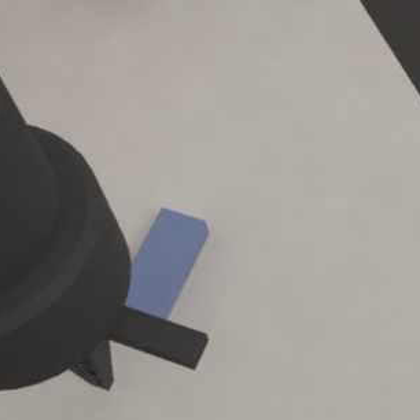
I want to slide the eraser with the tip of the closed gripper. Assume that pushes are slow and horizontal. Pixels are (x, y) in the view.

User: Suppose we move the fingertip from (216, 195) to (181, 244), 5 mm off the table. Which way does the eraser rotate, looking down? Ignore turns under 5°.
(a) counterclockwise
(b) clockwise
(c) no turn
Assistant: c
